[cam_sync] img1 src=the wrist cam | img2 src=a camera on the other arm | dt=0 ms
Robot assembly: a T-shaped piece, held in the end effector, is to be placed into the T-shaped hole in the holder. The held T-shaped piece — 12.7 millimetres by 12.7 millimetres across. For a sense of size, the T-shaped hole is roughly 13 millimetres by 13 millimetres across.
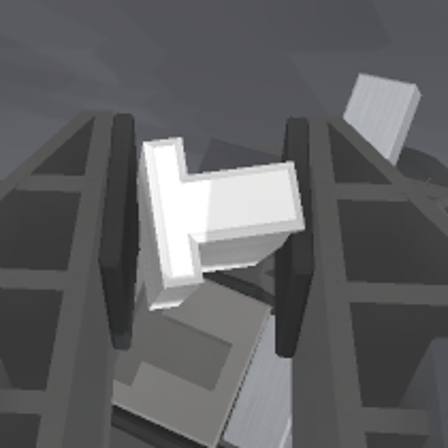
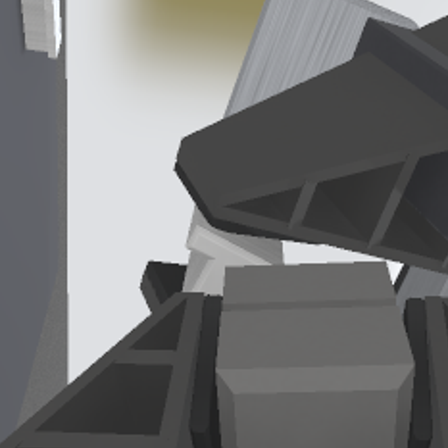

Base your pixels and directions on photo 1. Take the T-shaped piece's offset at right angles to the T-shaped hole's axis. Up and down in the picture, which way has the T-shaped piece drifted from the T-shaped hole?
Up
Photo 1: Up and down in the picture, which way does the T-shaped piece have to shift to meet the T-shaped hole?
Down
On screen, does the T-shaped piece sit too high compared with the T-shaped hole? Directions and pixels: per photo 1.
Yes
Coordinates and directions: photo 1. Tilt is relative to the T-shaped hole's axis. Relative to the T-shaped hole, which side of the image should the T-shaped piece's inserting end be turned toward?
Right
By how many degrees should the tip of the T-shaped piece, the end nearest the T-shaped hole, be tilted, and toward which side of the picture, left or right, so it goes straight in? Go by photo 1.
6° to the right
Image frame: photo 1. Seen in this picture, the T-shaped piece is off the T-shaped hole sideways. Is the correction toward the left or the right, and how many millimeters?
Toward the left, 3 mm
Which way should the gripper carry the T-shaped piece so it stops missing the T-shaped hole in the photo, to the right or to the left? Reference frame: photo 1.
It should carry it to the left.
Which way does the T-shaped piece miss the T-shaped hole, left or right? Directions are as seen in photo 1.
right
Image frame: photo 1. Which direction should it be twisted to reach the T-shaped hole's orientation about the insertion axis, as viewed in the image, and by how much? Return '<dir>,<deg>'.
clockwise,31
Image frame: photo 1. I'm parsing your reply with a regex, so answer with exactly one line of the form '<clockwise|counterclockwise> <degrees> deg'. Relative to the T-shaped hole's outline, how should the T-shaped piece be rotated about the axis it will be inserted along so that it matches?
clockwise 31 deg
